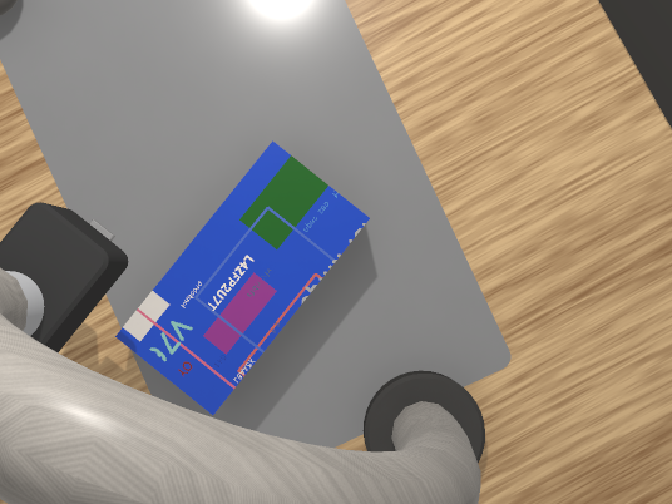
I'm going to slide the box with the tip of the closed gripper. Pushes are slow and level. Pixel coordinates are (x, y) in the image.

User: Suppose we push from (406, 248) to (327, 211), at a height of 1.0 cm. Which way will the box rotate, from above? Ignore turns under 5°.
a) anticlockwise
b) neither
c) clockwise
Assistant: a
